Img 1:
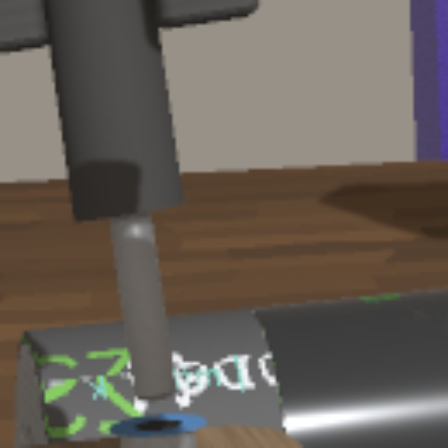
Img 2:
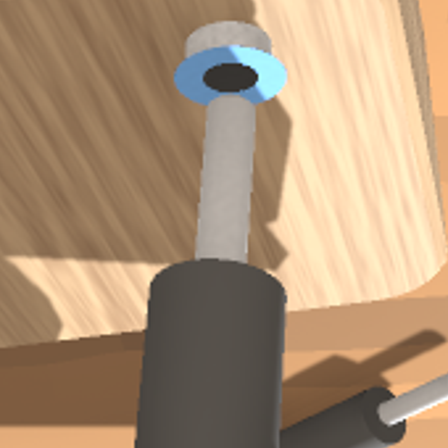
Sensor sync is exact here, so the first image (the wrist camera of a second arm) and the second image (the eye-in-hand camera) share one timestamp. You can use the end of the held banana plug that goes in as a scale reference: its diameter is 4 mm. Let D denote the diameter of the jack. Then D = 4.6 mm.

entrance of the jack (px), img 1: [157, 425]
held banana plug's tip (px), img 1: [156, 398]
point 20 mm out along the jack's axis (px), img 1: [149, 217]
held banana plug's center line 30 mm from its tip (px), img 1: [111, 89]
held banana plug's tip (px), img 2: [232, 104]
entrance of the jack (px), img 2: [230, 77]
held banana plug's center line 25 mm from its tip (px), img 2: [212, 374]
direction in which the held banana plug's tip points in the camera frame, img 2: [0.01, -0.90, 0.45]
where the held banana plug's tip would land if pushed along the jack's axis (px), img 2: [230, 77]
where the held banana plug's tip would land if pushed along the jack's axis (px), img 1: [157, 425]
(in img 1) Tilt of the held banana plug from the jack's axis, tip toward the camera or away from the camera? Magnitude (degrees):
toward, 5.1°
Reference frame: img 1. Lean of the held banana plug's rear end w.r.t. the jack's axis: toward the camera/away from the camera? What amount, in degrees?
away, 5.1°
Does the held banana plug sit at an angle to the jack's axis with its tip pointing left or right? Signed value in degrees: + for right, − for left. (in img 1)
5.9
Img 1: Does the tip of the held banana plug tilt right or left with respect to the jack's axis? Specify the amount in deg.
right, 5.9°
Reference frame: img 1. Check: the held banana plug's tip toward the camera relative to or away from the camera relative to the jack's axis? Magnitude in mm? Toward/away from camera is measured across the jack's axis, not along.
0.0 mm
